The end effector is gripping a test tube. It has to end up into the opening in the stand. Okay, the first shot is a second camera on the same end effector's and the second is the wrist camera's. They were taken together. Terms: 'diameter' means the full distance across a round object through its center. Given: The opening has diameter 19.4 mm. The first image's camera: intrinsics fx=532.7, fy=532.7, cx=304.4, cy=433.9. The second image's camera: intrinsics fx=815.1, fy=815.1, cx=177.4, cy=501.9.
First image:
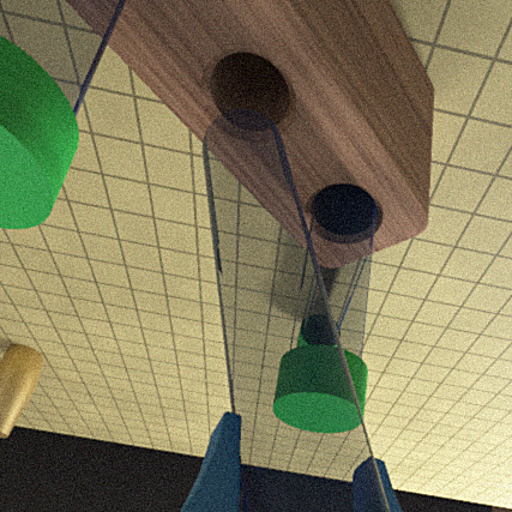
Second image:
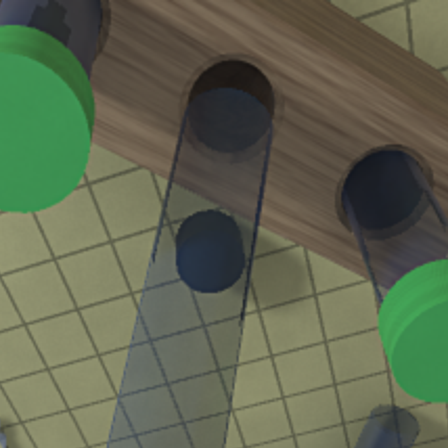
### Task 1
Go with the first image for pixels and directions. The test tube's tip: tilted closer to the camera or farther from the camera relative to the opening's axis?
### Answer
Farther
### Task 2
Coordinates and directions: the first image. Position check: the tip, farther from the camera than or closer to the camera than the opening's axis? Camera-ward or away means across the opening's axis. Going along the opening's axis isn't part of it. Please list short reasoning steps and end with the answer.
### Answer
The first image: tip at (242, 149), opening at (248, 99)
The second image: tip at (227, 126), opening at (231, 110)
Let g be the gap along the axis, d the offset away from the first image's camera, and s the offset to the right in the first image
s ≈ 1.5 mm
In the first image it looks 10.0 mm out along the axis: 0.6 g + 0.8 d - 0.01 s = 10.0
In the second image it looks 2.7 mm out along the axis: 0.33 g - 0.94 d - 0.09 s = 2.7
Solving: g = 14.1 mm, d = 1.9 mm
Final answer: Farther
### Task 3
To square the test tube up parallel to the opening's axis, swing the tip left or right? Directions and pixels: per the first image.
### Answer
Right
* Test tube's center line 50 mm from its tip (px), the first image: (270, 289)
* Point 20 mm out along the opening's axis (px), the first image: (233, 158)
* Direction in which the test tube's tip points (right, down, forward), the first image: [-0.17, -0.81, 0.57]
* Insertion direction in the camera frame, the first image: [0.13, -0.91, 0.39]
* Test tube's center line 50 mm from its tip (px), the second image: (191, 316)
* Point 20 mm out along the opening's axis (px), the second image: (237, 146)
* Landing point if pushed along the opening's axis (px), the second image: (224, 102)
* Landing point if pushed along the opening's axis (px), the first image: (252, 109)
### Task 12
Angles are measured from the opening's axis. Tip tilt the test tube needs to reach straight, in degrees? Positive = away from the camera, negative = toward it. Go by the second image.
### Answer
+16°
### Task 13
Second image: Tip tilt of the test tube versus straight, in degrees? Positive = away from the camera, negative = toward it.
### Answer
-16°
